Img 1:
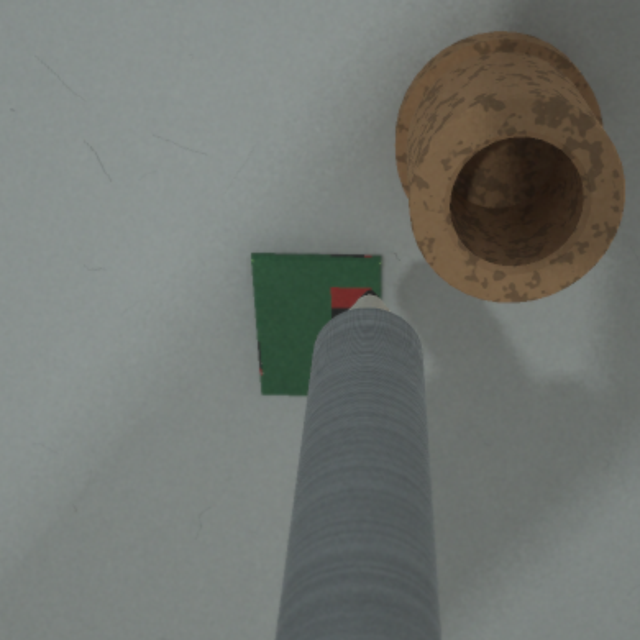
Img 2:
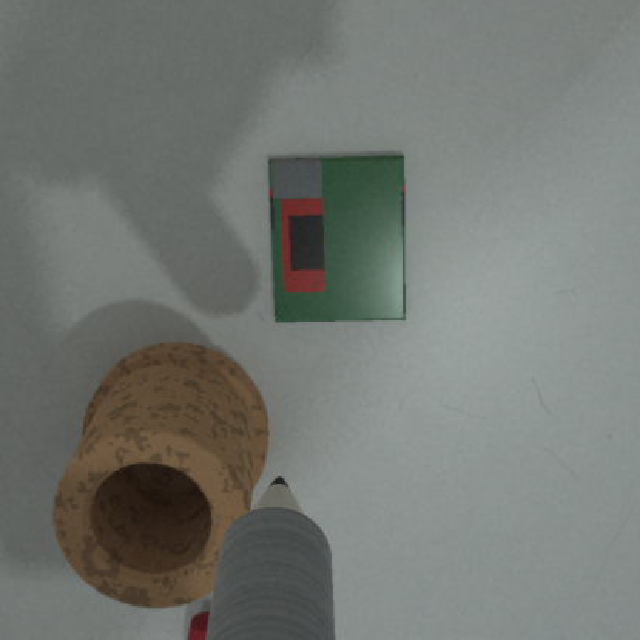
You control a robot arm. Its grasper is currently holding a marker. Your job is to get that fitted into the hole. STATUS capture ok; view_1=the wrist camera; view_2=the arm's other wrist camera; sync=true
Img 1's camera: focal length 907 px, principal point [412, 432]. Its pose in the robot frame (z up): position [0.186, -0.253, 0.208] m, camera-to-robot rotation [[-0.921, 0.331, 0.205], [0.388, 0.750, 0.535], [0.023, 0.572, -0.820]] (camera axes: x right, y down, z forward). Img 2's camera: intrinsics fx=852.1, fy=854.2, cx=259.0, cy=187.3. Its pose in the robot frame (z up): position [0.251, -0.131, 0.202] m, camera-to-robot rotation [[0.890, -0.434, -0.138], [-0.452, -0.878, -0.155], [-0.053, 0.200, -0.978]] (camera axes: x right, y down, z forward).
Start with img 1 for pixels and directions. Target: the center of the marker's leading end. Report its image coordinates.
[370, 294]

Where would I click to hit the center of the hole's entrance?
[517, 206]

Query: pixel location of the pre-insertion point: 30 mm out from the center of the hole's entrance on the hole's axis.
[544, 290]

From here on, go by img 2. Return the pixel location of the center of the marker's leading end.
[279, 480]

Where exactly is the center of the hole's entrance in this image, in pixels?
[149, 522]

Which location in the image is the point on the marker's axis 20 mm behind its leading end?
[275, 559]

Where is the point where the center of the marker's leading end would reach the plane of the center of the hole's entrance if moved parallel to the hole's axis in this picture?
[280, 456]

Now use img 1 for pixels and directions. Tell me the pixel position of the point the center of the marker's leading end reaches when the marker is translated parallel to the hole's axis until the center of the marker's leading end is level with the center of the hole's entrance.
[371, 273]

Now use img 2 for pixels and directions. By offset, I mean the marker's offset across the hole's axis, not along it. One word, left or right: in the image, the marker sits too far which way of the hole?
right

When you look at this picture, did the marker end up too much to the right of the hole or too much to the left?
right

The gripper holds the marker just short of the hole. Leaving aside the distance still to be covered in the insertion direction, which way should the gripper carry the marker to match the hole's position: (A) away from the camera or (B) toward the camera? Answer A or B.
A

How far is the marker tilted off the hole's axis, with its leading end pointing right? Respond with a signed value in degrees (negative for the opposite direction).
0
